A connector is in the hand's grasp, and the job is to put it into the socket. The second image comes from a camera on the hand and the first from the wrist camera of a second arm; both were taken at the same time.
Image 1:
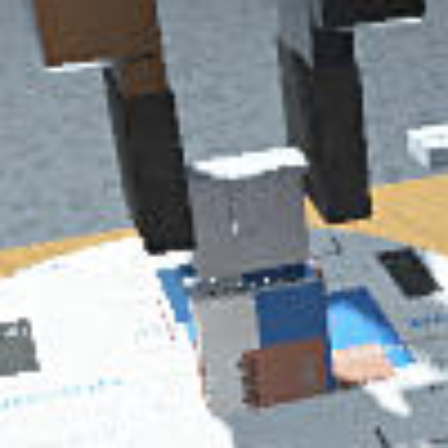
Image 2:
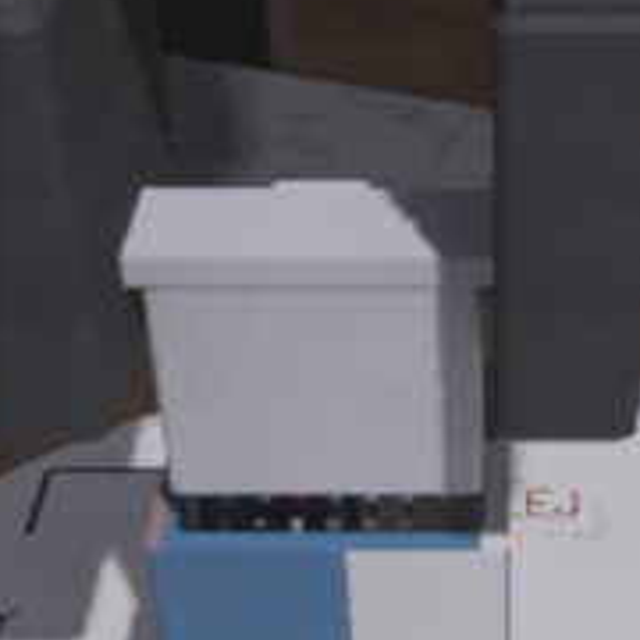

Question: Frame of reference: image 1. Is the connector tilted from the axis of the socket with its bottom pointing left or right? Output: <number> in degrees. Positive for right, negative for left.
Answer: 0
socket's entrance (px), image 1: (253, 279)
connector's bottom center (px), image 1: (251, 263)
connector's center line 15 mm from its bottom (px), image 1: (241, 185)
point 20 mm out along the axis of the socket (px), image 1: (240, 176)
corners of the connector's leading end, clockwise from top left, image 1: (191, 265), (302, 245), (312, 261), (199, 282)
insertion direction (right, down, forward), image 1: [0.03, 0.86, 0.51]
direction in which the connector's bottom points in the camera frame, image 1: [0.03, 0.86, 0.51]
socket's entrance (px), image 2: (333, 493)
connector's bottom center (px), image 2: (330, 458)
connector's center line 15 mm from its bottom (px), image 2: (316, 275)
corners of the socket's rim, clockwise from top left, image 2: (190, 456), (485, 456), (484, 533), (172, 533)
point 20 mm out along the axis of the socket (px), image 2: (315, 251)
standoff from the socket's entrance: 3 mm
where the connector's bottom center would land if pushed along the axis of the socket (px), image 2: (333, 493)
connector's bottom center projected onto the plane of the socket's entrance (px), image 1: (253, 279)
